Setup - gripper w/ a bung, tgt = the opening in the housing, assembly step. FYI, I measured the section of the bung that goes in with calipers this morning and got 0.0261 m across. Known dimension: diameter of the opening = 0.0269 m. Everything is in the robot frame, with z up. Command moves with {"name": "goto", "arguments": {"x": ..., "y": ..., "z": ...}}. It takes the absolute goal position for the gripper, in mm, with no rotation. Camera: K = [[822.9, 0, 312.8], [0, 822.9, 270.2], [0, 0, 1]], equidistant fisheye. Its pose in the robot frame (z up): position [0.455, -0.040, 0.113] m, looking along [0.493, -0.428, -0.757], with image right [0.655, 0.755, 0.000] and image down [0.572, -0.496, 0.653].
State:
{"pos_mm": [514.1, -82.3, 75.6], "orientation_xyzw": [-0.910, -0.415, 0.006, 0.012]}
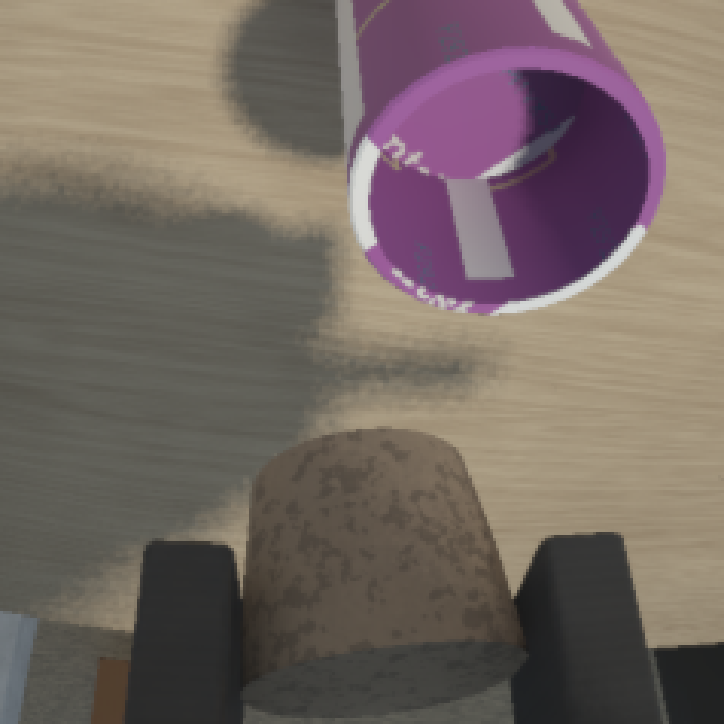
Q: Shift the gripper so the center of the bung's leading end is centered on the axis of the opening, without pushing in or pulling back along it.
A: {"name": "goto", "arguments": {"x": 499.8, "y": -52.1, "z": 75.6}}
